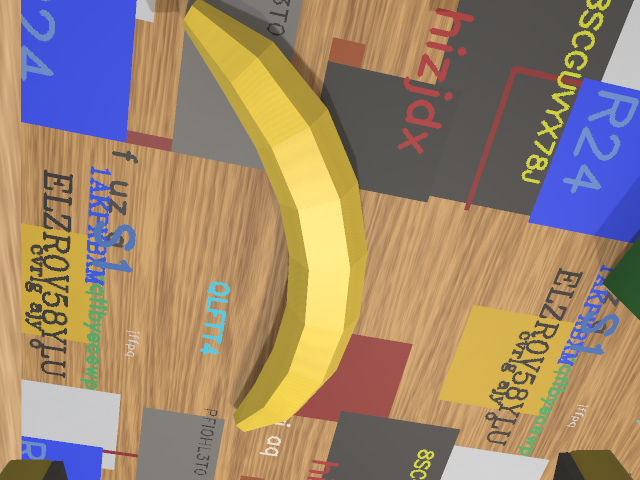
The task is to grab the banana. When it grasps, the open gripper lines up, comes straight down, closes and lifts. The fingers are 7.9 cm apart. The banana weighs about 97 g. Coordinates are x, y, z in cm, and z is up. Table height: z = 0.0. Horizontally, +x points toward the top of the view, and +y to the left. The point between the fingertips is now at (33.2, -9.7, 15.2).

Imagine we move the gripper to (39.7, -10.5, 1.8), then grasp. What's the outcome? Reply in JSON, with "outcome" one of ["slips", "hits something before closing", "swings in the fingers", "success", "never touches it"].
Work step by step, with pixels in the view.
Open fingertips: (212, 13) and (449, 12)
Their height above the table: 1.8 cm
Way in: clear.
Between the pads: nothing. They close 0.4 cm short of it.
Answer: {"outcome": "never touches it"}
